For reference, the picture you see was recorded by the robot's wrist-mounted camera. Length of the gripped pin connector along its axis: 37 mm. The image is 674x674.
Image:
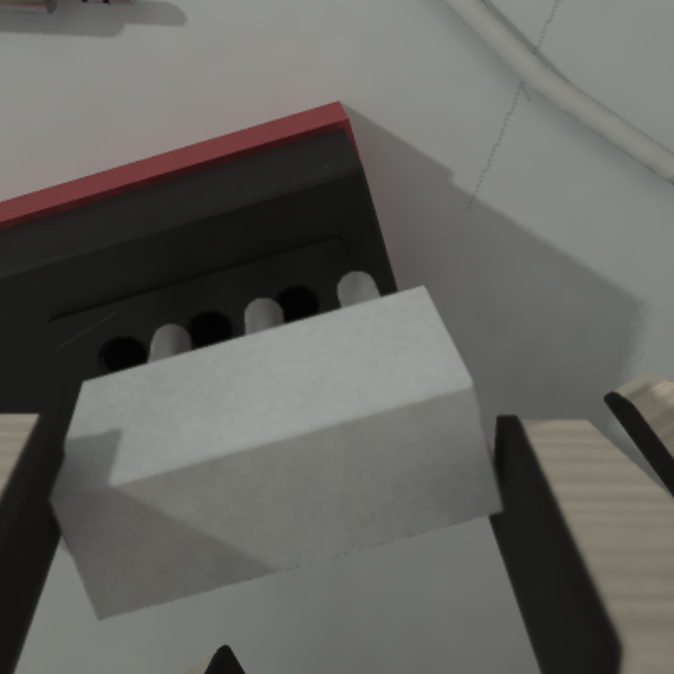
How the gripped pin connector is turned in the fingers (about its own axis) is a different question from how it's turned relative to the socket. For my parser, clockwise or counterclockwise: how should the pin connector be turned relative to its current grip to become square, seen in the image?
clockwise

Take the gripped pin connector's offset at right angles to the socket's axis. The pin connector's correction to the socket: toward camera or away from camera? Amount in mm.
Away from camera, 5.6 mm.

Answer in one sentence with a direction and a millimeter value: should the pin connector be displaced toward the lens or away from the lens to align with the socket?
It should be displaced 5.6 mm away from the lens.

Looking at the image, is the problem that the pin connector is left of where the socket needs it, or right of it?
It's right of it.

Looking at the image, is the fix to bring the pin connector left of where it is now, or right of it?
The fix is to bring it left.
